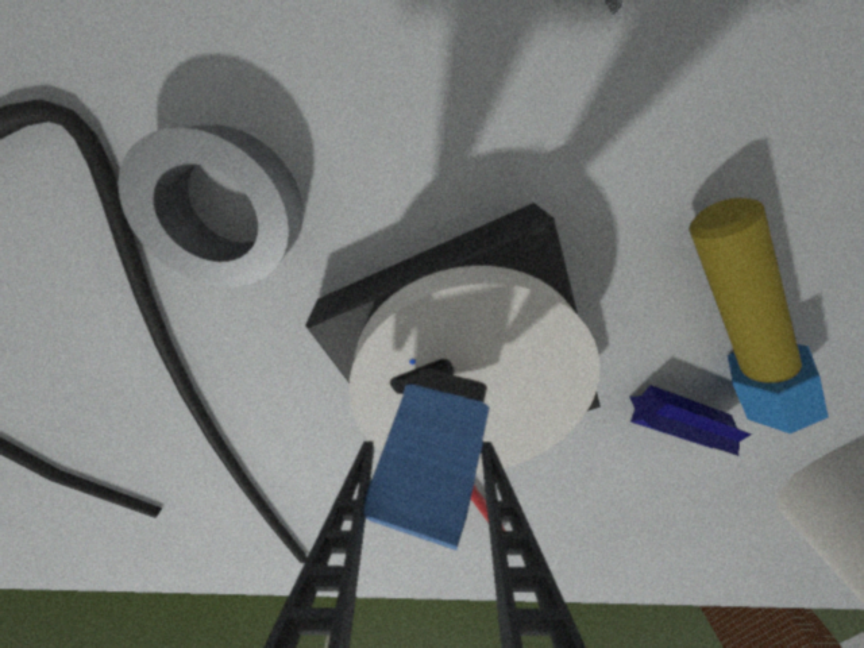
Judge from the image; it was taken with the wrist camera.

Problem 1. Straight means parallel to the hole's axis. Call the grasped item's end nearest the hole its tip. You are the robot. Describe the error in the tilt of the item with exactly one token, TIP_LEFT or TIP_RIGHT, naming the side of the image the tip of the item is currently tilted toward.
TIP_RIGHT
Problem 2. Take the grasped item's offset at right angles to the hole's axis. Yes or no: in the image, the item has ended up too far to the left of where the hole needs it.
No
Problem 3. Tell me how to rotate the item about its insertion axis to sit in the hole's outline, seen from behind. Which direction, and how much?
Counterclockwise, 25 degrees
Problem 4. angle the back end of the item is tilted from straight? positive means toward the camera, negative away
-20°
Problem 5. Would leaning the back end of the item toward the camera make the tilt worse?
No
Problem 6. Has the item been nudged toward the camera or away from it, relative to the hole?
Toward it
